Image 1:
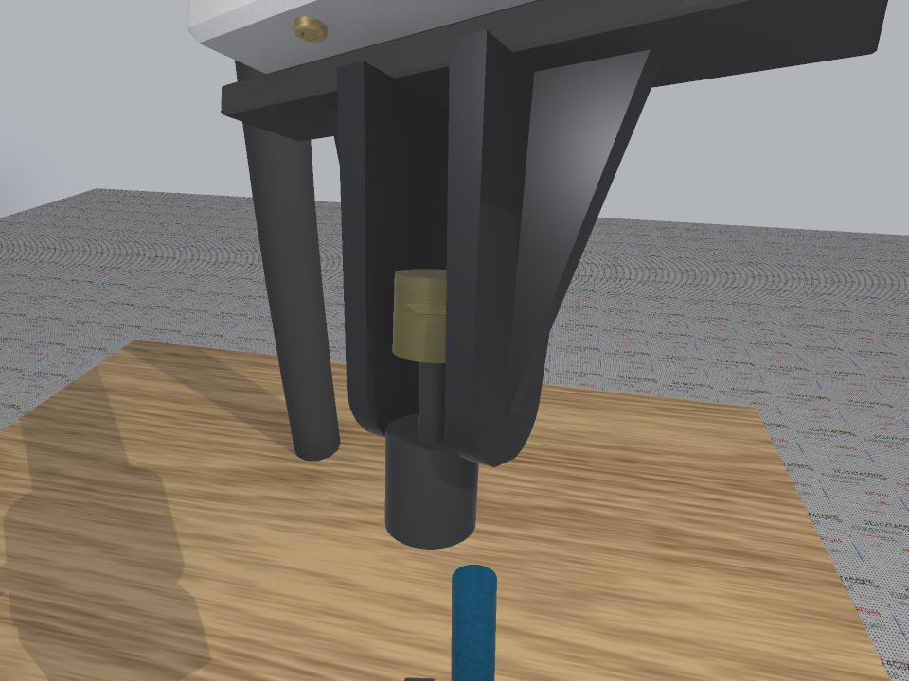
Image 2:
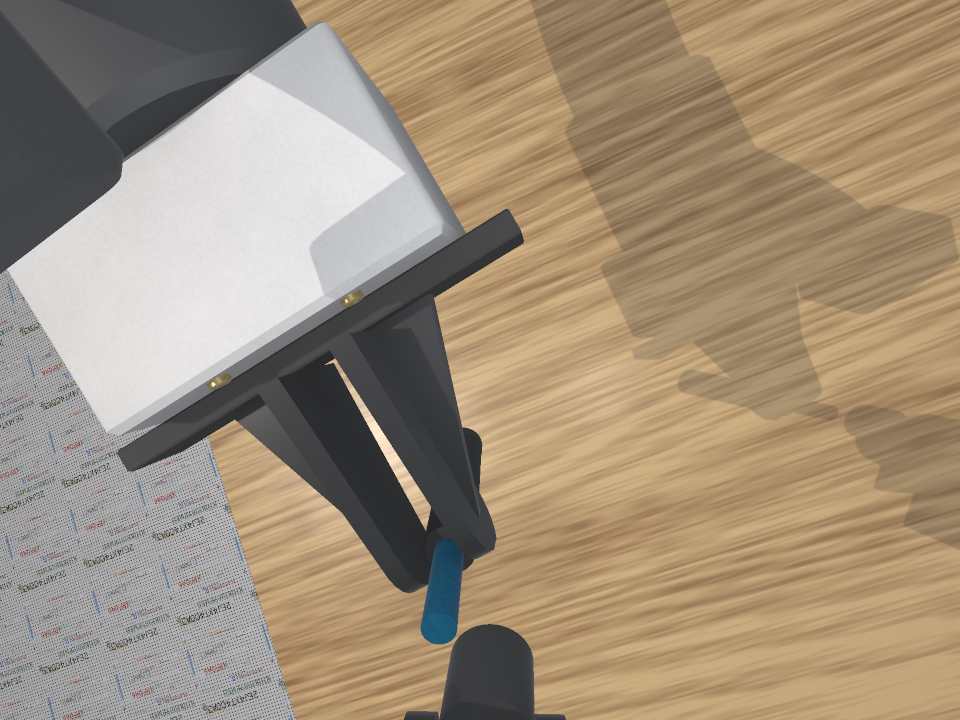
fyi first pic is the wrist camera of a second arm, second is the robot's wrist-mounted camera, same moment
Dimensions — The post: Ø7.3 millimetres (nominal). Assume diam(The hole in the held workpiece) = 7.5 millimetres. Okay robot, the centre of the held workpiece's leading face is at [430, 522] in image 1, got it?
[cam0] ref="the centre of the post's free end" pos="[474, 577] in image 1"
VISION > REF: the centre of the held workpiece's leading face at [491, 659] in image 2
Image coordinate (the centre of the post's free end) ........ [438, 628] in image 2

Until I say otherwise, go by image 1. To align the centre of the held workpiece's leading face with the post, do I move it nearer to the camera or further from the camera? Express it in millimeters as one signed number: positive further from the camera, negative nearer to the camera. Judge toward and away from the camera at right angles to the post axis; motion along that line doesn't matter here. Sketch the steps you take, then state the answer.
Image 1: leading end at [430, 522], post at [474, 577]
Image 2: leading end at [491, 659], post at [438, 628]
Let g be the gap along the axis, d the offset away from image 1's camera, and s the offset to the right in image 1
s ≈ -7.4 mm
In image 1 it looks 8.5 mm out along the axis: 0.83 g + 0.56 d + 0.03 s = 8.5
In image 2 it looks 10.7 mm across the axis (right is positive): 0.66 d - 0.75 s = 10.7
Solving: g = 5.2 mm, d = 7.8 mm
Answer: -7.8
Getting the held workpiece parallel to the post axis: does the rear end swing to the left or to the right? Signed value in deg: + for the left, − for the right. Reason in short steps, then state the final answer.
Leading end at [430, 522]
30 mm back along its center line: [435, 355]
If it were straight, that would be at [430, 352]
The difference has a component of 5.0 px to the right
At about 6.17 px/mm, that's 5.0 / 6.17 = 0.8 mm
Its rear end leans asin(0.8 / 30) = 2° that way, so its leading end points to the left
Answer: 2
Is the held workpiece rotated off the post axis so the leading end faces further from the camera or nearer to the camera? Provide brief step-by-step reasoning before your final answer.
If it were straight, the held workpiece would be seen about 61° from end-on
It's seen about 58° from end-on
Its rear end leans 61 - 58 = 3° nearer to the camera, so its leading end points further from the camera
Answer: further
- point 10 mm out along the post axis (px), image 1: [475, 520]
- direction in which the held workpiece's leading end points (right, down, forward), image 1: [-0.04, 0.97, 0.22]
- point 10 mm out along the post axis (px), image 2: [433, 668]
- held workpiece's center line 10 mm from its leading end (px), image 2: [488, 702]
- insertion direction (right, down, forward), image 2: [0.01, -0.23, 0.97]
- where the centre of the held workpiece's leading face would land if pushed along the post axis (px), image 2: [492, 639]
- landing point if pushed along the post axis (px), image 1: [430, 550]
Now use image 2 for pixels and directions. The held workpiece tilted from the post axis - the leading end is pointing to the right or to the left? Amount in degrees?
3 degrees right
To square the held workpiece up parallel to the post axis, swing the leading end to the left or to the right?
left
